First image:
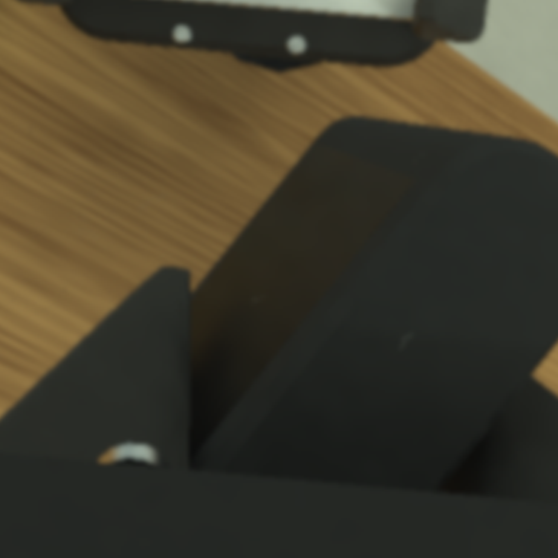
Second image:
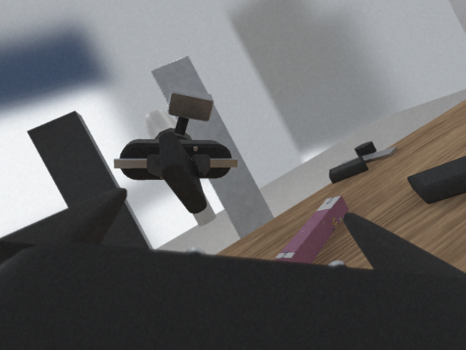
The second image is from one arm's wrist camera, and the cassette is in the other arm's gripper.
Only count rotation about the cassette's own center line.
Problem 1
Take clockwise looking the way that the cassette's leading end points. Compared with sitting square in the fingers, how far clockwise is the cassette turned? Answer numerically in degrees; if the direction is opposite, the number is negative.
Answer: 31.8
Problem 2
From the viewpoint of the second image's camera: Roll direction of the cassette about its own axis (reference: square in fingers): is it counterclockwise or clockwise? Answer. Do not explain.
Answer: counterclockwise
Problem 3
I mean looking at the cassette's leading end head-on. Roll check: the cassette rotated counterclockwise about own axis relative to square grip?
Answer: yes
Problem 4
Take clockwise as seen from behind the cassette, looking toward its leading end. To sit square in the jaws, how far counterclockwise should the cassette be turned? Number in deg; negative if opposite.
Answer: 31.8
